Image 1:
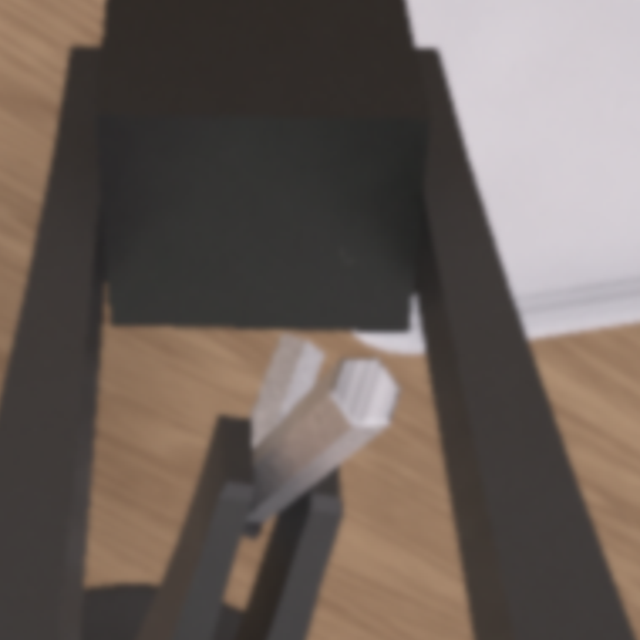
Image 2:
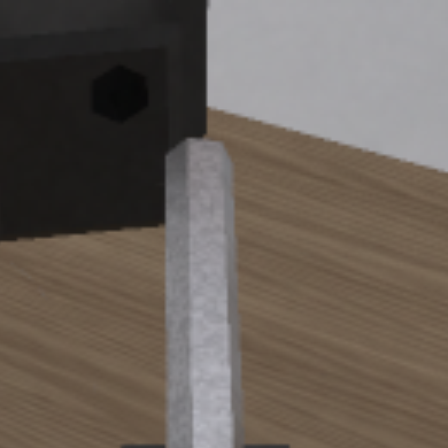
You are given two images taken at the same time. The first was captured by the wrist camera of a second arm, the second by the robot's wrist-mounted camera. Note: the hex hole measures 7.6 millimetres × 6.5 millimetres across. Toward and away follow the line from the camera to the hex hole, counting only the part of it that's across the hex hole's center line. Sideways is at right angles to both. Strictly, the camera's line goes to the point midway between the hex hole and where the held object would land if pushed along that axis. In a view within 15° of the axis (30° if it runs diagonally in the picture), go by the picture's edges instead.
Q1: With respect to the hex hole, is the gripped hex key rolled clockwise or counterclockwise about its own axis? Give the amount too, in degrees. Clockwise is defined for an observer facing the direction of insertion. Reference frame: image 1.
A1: 21° counterclockwise

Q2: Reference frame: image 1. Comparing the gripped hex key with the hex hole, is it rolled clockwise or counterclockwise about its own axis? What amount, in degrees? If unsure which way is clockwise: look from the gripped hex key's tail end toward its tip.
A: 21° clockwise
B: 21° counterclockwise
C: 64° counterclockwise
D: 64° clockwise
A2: B

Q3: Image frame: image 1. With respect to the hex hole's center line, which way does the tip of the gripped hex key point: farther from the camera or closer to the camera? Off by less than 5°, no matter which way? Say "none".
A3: closer

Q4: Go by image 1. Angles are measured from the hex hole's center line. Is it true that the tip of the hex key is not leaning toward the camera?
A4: No

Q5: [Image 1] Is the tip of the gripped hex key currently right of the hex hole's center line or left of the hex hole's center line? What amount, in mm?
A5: 6 mm right

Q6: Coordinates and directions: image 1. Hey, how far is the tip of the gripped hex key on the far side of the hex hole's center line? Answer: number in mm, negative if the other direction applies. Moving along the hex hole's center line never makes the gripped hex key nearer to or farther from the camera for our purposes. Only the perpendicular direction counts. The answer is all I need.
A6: 1

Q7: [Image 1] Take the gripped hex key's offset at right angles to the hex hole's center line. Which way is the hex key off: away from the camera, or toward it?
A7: away

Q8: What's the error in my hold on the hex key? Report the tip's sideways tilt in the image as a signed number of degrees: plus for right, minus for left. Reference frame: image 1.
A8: 13°

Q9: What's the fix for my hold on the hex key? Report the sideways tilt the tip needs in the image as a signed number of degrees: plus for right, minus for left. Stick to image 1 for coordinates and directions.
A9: -13°
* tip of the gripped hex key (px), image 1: (365, 389)
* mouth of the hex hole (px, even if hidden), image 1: (307, 274)
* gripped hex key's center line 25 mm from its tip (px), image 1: (306, 443)
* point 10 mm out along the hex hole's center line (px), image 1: (304, 348)
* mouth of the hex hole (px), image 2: (119, 94)
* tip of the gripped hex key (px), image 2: (198, 155)
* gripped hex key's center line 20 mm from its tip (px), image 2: (202, 313)
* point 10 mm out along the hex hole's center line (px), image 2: (133, 131)
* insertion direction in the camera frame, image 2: [-0.08, -0.42, 0.90]
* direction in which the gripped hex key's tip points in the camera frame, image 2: [0.07, -0.74, 0.67]
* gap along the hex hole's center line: 16 mm
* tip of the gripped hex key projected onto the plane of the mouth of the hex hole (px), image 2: (169, 93)
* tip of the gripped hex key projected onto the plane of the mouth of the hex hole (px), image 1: (374, 271)

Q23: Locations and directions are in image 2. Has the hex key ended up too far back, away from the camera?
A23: Yes

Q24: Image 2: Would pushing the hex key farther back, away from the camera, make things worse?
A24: Yes

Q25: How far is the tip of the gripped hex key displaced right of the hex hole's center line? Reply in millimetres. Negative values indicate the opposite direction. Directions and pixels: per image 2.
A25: 5

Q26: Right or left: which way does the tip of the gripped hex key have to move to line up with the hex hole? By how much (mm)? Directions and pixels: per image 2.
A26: 5 mm left
